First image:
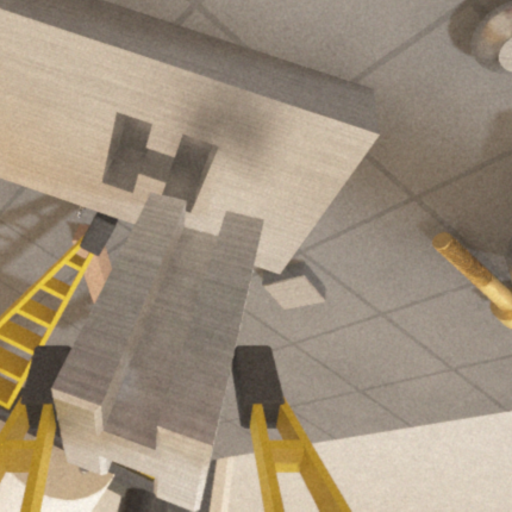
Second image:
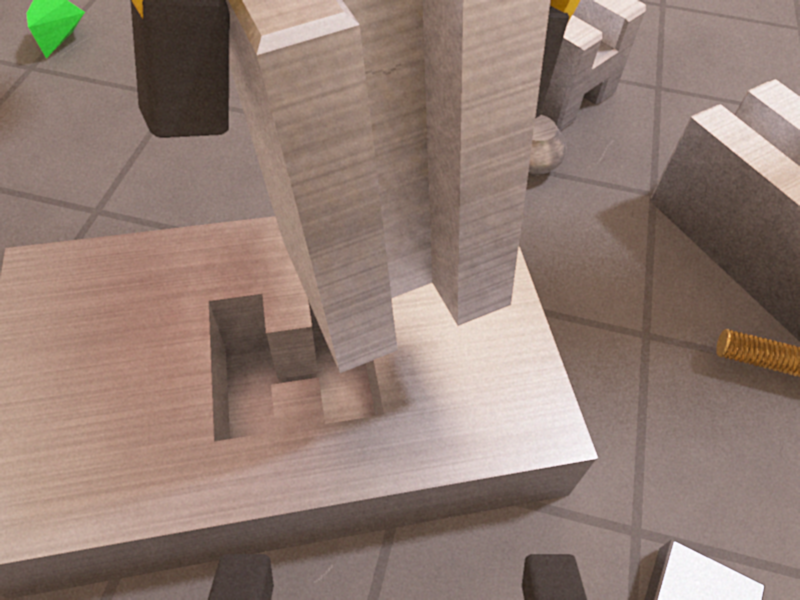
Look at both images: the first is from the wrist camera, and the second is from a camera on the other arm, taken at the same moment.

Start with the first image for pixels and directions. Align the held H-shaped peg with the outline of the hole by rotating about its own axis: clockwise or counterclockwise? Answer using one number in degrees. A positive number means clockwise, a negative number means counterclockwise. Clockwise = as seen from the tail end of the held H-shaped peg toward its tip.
12

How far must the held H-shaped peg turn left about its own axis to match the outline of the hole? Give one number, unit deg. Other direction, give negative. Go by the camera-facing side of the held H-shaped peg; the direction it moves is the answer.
-12

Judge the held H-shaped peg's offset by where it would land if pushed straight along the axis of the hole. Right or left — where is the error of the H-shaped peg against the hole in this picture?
Right

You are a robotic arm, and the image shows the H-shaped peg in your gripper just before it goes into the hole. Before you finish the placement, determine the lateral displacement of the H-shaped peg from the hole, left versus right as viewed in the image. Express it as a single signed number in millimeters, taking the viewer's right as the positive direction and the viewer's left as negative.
+22.6 mm

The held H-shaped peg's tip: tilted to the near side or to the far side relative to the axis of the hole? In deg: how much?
3° to the far side

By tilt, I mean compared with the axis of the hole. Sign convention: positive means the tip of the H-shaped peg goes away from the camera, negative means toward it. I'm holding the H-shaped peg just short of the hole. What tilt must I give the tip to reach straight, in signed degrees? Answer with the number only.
-3

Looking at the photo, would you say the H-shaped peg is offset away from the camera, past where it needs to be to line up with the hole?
Yes

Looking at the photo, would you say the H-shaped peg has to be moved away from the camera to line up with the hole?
No

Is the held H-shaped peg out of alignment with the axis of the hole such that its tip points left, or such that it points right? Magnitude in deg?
5° right

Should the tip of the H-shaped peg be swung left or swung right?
It should be swung left.
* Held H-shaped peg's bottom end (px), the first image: (202, 242)
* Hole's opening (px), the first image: (156, 165)
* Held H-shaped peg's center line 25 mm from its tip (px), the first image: (180, 304)
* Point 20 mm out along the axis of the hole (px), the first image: (141, 205)
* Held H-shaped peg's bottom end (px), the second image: (392, 275)
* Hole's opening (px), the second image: (292, 354)
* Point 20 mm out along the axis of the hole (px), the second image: (282, 306)
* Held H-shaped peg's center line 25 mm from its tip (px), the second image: (382, 185)
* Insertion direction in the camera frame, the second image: [-0.04, 0.56, 0.83]
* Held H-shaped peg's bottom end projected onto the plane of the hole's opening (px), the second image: (389, 341)
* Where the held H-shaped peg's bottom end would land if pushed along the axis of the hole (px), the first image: (215, 186)

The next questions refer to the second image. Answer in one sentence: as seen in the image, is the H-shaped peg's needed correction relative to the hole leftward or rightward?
Its needed correction is leftward.

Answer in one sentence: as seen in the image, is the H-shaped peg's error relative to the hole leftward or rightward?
Its error is rightward.
